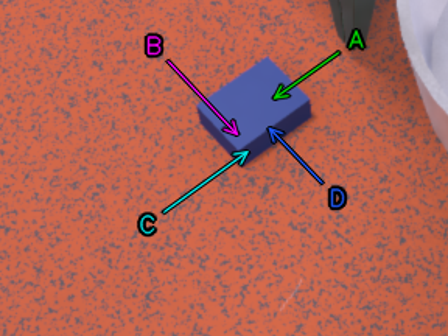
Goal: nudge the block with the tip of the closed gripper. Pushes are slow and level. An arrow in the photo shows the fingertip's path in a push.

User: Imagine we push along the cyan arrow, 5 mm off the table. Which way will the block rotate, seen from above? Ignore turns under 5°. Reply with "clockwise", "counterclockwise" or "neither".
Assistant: counterclockwise
